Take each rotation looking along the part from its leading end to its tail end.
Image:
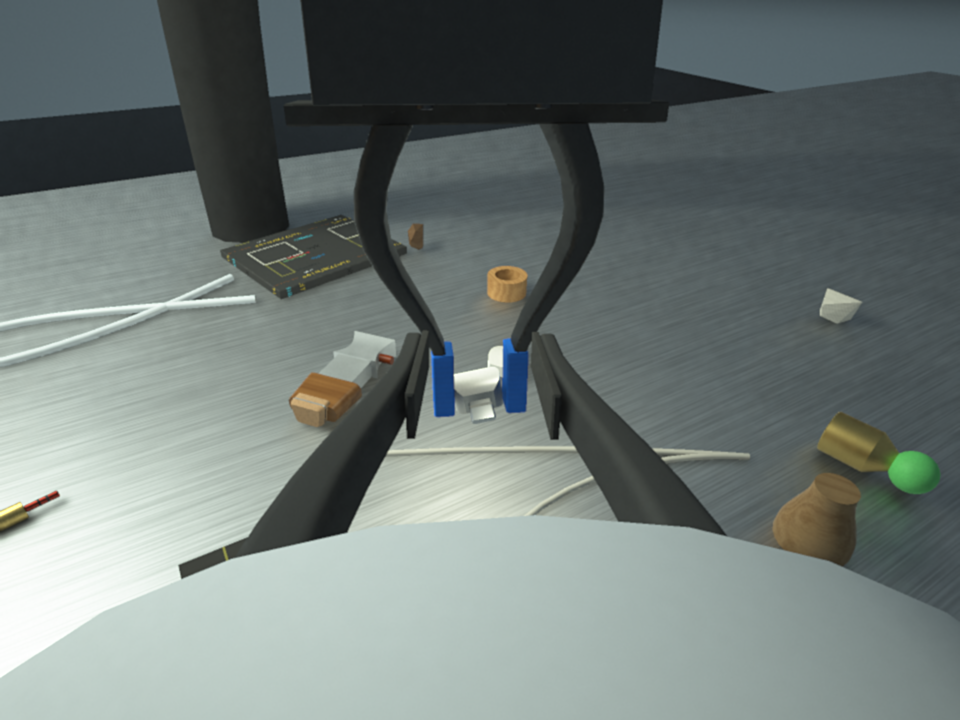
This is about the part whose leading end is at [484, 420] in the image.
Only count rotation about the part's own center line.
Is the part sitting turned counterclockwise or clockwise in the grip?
Counterclockwise
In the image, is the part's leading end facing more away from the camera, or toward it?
Toward
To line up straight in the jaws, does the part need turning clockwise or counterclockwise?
Clockwise
